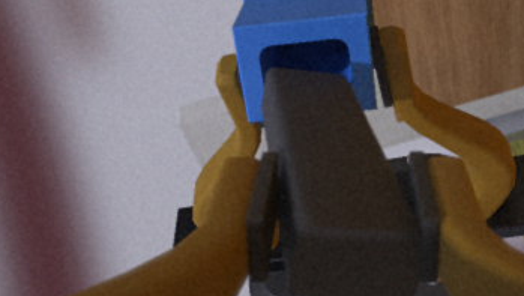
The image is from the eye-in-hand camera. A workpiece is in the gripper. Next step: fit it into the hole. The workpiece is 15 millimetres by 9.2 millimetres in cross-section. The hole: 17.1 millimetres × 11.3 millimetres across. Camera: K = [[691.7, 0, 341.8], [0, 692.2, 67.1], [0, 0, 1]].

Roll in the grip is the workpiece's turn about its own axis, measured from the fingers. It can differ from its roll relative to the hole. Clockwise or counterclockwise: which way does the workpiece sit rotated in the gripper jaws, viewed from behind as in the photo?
Clockwise
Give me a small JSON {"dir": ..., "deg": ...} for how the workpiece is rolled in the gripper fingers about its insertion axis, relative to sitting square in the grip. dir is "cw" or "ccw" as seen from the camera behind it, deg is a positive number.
{"dir": "cw", "deg": 10}
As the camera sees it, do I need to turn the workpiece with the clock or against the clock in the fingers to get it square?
against
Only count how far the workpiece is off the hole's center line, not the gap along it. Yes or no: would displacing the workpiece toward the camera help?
Yes
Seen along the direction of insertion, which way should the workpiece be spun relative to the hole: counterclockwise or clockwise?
It should be spun counterclockwise.
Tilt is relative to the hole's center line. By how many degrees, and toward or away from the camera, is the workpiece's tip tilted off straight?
2 degrees, away from the camera.
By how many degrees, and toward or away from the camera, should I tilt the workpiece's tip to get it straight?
2 degrees, toward the camera.
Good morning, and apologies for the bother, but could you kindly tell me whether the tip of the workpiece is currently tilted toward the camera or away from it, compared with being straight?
Away
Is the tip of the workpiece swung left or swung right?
It's swung left.
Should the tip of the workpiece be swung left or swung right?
It should be swung right.
